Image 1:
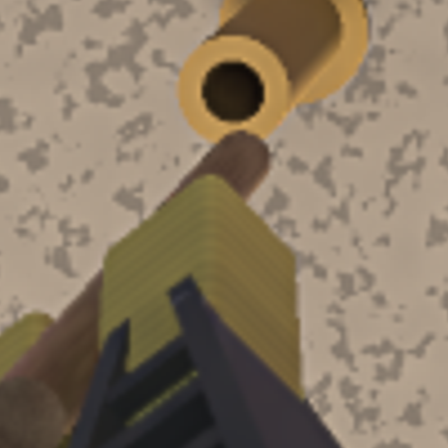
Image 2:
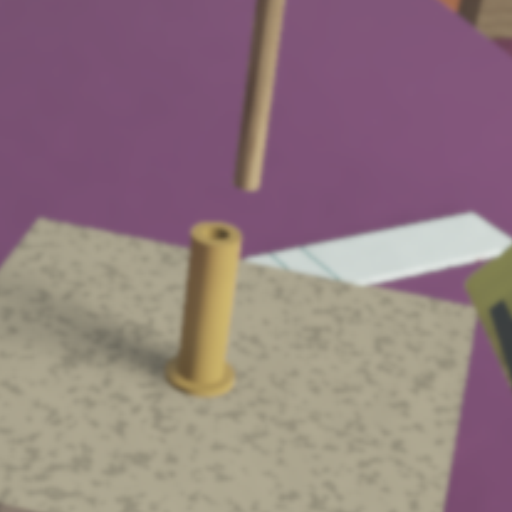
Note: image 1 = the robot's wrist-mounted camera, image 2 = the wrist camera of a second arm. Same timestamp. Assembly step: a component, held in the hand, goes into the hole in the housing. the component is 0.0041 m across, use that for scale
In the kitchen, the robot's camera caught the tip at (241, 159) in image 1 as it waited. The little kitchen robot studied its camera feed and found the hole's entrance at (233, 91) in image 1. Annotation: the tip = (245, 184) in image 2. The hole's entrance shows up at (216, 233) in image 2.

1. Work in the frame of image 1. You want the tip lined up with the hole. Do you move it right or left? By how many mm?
left, 2.3 mm
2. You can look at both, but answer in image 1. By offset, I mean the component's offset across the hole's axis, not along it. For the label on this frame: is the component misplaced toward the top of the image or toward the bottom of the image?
Bottom
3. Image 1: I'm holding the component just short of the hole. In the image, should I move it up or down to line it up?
up
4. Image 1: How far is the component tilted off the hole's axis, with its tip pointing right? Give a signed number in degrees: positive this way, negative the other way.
0
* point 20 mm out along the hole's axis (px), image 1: (176, 150)
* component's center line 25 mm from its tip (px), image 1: (166, 249)
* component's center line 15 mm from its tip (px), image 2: (257, 92)
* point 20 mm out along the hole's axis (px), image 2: (230, 115)
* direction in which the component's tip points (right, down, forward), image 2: [-0.08, 0.79, 0.61]
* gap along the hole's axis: 9.0 mm
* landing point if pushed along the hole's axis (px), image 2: (239, 235)
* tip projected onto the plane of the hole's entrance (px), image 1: (264, 133)
